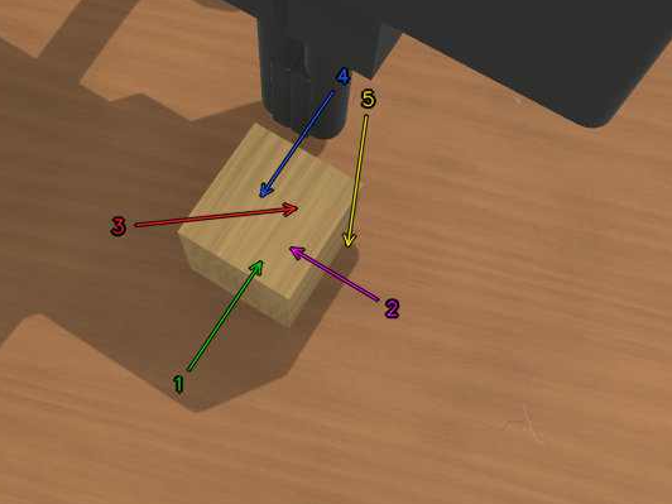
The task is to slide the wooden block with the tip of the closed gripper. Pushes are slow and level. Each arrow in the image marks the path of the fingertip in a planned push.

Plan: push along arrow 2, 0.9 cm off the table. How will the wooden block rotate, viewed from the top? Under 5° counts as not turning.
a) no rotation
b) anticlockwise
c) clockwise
a
